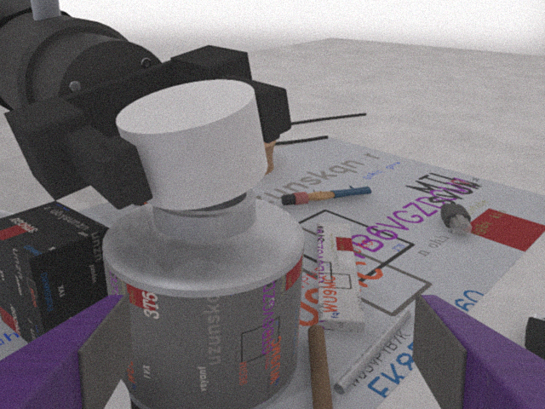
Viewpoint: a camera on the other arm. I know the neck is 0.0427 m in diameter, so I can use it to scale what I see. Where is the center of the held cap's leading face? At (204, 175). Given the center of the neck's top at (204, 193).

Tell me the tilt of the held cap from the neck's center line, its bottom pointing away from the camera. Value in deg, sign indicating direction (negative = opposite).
+6
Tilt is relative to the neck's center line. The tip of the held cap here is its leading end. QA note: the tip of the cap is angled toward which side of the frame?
Right
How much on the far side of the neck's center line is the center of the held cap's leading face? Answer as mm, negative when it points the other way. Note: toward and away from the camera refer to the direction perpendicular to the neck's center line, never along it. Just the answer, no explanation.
-15
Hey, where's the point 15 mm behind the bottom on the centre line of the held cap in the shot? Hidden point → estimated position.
(194, 138)
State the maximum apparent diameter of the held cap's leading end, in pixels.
129
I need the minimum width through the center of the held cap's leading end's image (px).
58
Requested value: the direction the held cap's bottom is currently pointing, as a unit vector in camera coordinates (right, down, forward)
[0.16, 0.84, 0.52]
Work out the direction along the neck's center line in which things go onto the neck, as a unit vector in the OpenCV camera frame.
[-0.03, 0.91, 0.42]
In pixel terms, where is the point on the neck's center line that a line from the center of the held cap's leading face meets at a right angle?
(203, 161)
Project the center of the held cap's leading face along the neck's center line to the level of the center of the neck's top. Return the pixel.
(205, 208)
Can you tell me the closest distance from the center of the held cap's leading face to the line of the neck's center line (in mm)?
15
